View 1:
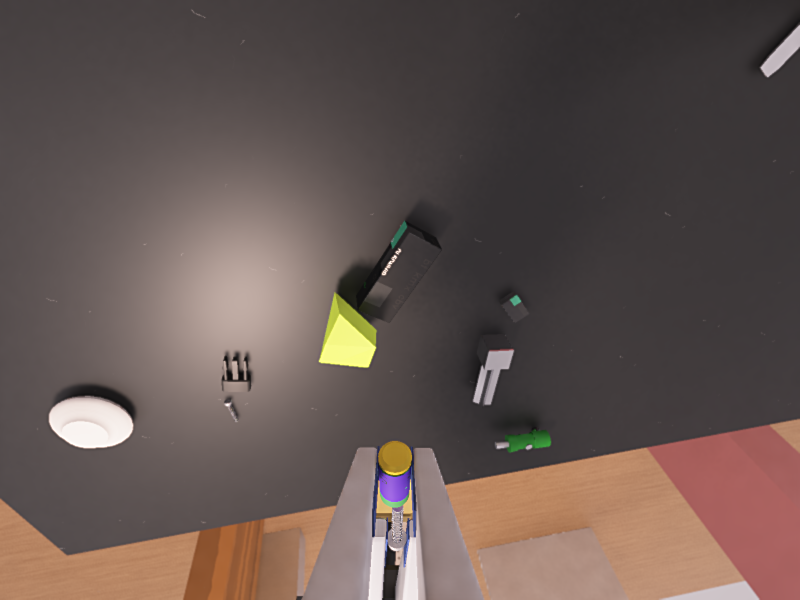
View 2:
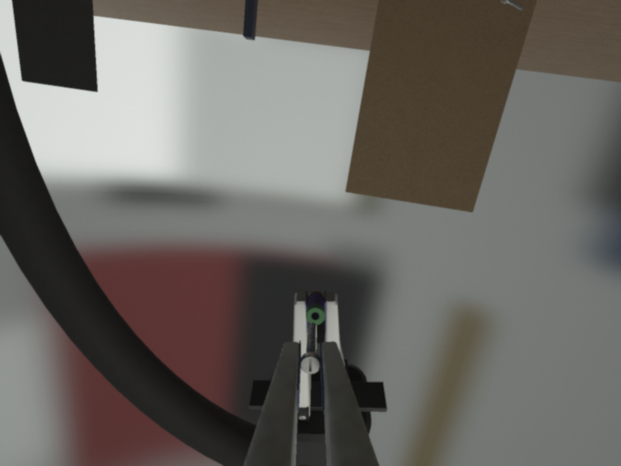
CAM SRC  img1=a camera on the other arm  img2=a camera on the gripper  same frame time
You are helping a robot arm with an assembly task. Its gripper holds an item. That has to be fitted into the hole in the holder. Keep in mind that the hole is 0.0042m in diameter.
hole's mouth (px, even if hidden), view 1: (394, 492)
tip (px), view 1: (397, 506)
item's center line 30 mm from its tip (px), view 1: (396, 539)
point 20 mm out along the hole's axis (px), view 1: (394, 518)
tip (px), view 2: (312, 326)
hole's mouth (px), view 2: (315, 316)
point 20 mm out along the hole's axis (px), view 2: (314, 336)
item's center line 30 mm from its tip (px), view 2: (310, 364)
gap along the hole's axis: 11 mm
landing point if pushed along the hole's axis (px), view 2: (313, 316)
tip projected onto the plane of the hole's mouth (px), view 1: (398, 492)
